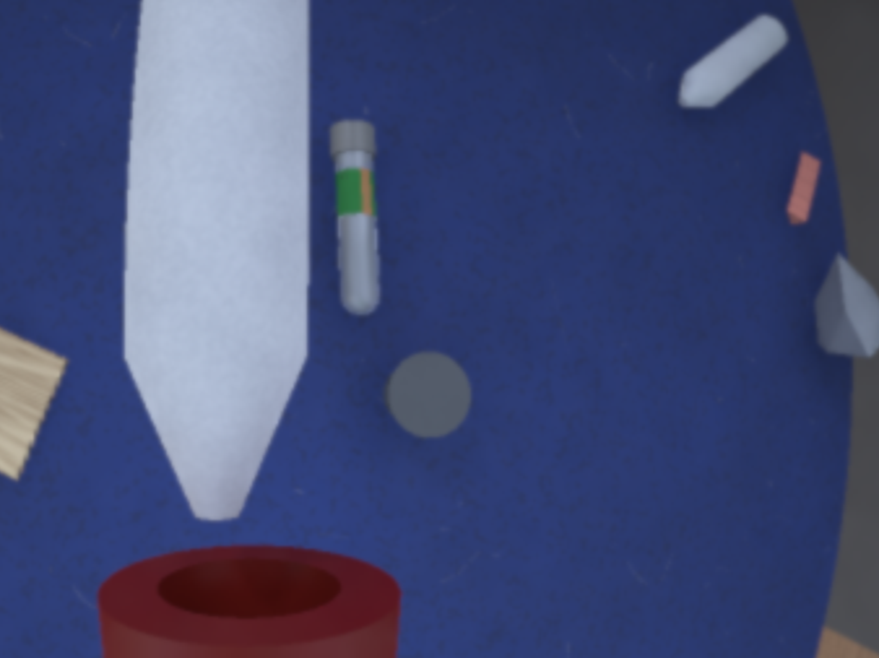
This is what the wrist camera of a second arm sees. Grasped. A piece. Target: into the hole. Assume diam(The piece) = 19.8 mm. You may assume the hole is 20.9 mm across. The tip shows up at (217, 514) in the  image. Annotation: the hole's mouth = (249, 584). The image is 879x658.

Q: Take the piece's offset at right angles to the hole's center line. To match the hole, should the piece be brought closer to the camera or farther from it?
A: Closer

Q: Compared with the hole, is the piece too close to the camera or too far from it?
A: Too far

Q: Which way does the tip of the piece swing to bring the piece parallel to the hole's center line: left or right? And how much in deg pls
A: 0°

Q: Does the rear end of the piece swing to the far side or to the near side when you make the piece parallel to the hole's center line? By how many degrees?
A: 0°
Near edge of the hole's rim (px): (252, 618)
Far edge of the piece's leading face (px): (217, 510)
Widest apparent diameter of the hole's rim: 185 px
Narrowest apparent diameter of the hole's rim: 60 px
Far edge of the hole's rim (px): (246, 558)
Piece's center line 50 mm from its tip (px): (221, 89)
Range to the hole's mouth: 6.9 cm
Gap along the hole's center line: 7.6 mm
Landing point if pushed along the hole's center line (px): (218, 578)
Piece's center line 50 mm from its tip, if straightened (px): (221, 89)
